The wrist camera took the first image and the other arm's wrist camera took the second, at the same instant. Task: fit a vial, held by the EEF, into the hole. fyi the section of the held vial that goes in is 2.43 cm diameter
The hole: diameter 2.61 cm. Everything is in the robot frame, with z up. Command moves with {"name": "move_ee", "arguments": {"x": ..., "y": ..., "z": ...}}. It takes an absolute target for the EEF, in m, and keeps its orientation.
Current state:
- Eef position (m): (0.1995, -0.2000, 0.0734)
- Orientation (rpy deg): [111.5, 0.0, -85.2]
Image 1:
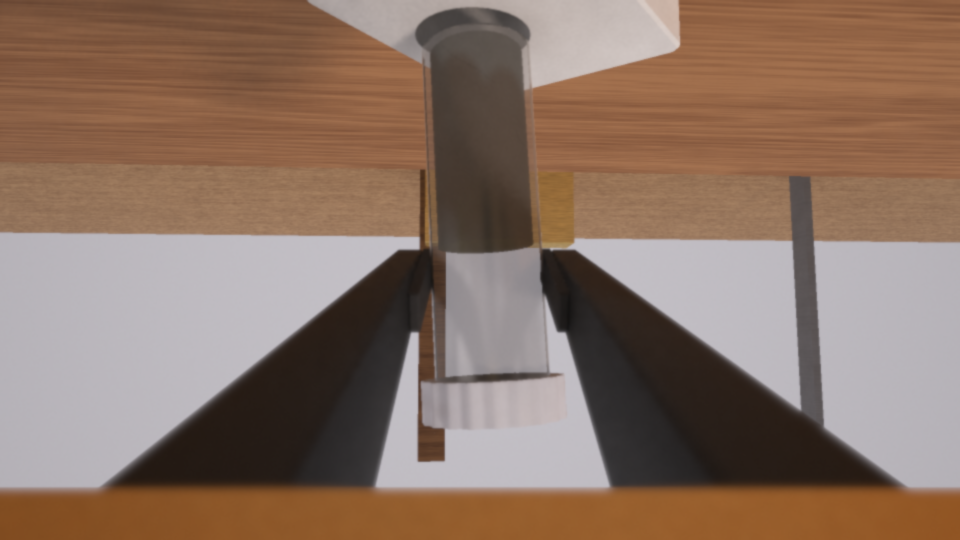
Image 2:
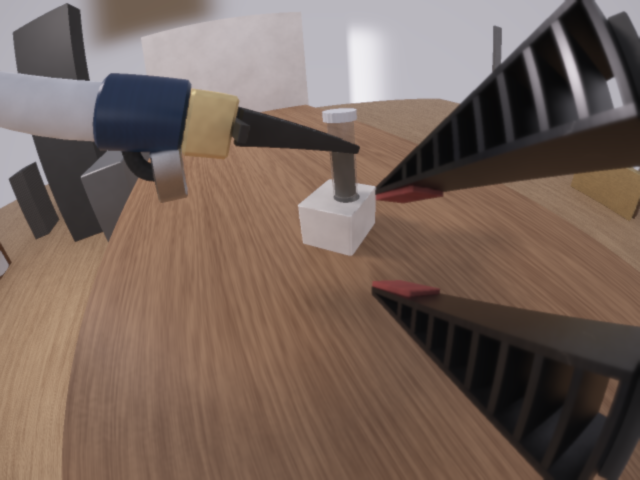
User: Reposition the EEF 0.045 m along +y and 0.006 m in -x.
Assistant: {"name": "move_ee", "arguments": {"x": 0.1935, "y": -0.1550, "z": 0.0734}}

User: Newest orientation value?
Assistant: [111.5, 0.0, -85.2]
